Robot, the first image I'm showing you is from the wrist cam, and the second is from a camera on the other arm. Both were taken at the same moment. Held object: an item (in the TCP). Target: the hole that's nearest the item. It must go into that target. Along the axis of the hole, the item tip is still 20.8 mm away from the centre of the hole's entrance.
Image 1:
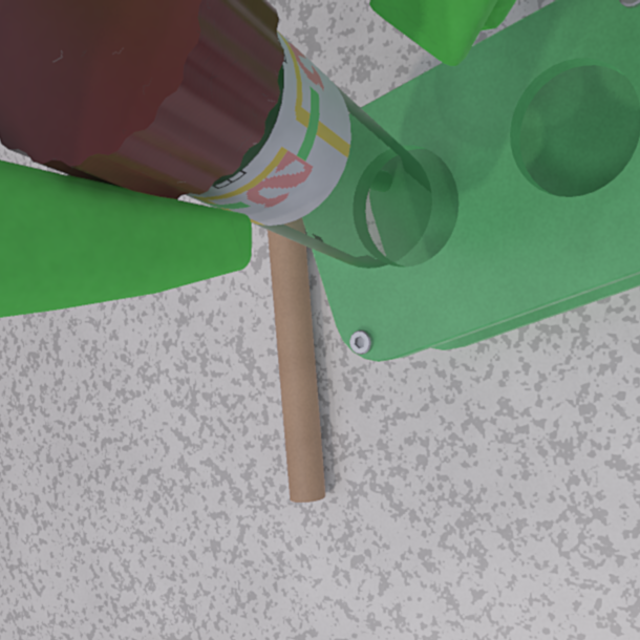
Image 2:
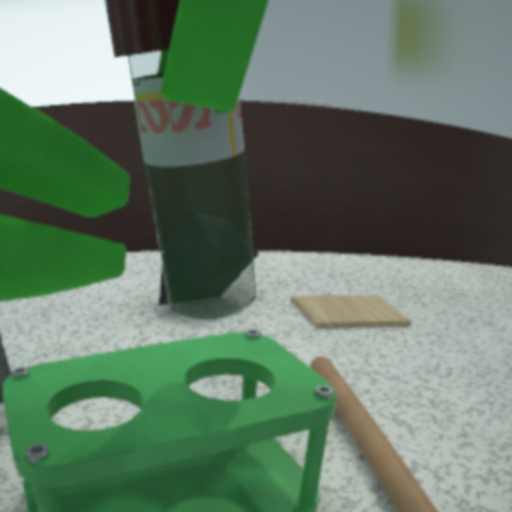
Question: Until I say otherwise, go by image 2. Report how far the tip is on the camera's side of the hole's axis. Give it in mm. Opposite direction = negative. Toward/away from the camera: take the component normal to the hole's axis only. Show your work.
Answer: Image 2: tip at x=212, y=299, hole at x=230, y=377
Image 1: tip at x=374, y=207, hole at x=404, y=206
Let g be the gap along the axis, d the offset away from image 2's camera, and s the offset to the right in image 2
s ≈ -5.0 mm
In image 2 it looks 19.0 mm out along the axis: 0.89 g + 0.46 d + 0.01 s = 19.0
In image 1 it looks 0.9 mm across the axis (down is positive): 1.0 d + 0.1 s = 0.9
Solving: g = 20.7 mm, d = 1.4 mm
Answer: -1.4

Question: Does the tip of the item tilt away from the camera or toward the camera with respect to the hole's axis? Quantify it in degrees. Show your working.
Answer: If it were straight, the item would be seen about 71° from end-on
It's seen about 62° from end-on
Its back end leans 71 - 62 = 9° toward the camera, so its tip points away from the camera
Answer: Away, 9°

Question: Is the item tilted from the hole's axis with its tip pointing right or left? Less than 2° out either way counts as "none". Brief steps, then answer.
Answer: Tip at x=212, y=299
50 mm back along its center line: x=186, y=95
If it were straight, that would be at x=217, y=92
The difference has a component of 29.5 px left
At about 4.67 px/mm, that's 29.5 / 4.67 = 6.3 mm
Its back end leans asin(6.3 / 50) = 7° that way, so its tip points right
Answer: Right

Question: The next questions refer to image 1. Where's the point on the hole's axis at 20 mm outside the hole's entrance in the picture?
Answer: x=352, y=197

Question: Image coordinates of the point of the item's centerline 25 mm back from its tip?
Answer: x=313, y=167

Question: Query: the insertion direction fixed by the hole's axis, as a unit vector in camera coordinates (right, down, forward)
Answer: [0.47, -0.13, 0.87]

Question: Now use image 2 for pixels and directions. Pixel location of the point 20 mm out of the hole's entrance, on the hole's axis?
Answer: x=233, y=305

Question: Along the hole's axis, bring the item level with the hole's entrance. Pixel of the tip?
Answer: x=211, y=374

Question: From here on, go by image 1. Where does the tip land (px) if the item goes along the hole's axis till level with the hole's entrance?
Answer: x=426, y=215
